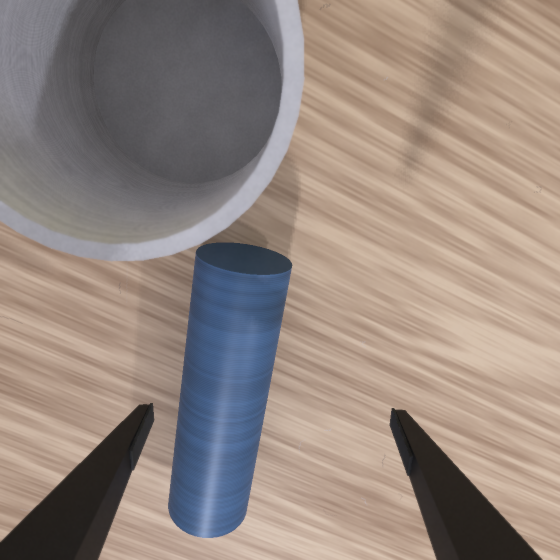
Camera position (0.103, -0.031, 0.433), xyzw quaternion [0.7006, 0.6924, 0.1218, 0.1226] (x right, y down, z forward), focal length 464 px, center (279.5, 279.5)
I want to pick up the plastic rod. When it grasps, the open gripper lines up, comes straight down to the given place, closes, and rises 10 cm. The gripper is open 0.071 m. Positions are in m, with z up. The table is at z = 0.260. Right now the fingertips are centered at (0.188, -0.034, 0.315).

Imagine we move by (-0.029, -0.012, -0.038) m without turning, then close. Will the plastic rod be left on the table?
No.

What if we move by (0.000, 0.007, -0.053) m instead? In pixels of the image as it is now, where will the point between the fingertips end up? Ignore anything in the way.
(291, 333)

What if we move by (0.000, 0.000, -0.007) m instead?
(272, 400)

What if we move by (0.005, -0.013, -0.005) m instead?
(230, 418)

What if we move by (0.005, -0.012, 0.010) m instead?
(231, 450)

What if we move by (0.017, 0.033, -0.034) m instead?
(359, 396)

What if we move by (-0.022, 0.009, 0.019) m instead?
(307, 386)
